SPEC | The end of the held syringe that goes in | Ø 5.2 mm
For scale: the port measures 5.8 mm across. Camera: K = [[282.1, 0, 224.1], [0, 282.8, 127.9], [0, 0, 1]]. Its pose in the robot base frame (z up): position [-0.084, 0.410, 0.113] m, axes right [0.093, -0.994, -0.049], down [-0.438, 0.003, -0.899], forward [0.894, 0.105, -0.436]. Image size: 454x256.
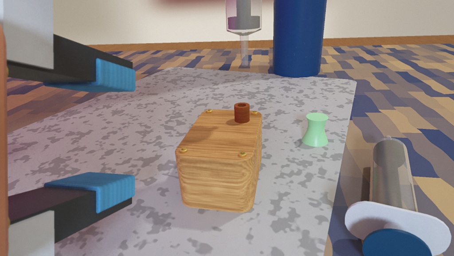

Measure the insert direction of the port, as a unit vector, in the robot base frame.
[0.00, 0.00, -1.00]

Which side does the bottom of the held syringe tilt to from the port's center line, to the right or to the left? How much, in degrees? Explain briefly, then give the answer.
Bottom at (244, 65)
30 mm back along its center line: (243, 13)
If it were straight, that would be at (243, 13)
The difference has a component of 0.1 px to the right
At about 1.75 px/mm, that's 0.1 / 1.75 = 0.1 mm
Its back end leans asin(0.1 / 30) = 0° that way
=> 0 deg

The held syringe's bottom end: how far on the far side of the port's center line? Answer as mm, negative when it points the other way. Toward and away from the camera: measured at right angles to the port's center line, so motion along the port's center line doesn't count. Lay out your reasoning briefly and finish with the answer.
Bottom at (244, 65), port at (241, 105)
Gap along the axis ≈ 25.7 mm
Pushed straight in, it lands at (245, 104)
Its miss has a component of 0.6 px further from the camera
Scale that way ≈ 0.55 px/mm
Offset = 0.6 / 0.55 = 1.1 mm
=> 1.1

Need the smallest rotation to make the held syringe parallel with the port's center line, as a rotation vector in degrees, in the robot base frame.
[0, -1, 0]

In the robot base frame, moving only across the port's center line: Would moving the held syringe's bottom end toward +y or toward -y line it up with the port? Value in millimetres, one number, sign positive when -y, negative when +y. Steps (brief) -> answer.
Move to the right ≈ -2.3 mm, along [0.04, -1.00, 0.00]
Move further from the camera ≈ -1.0 mm, along [1.00, 0.04, 0.00]
y: -2.3 × -1.0 + -1.0 × 0.04 = 2.3 mm
=> -2.3
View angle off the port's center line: 69 deg
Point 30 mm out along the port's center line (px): (240, 59)
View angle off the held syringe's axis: 77 deg
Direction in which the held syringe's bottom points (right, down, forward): [0.05, 0.90, 0.43]
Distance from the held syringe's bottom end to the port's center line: 2.5 mm
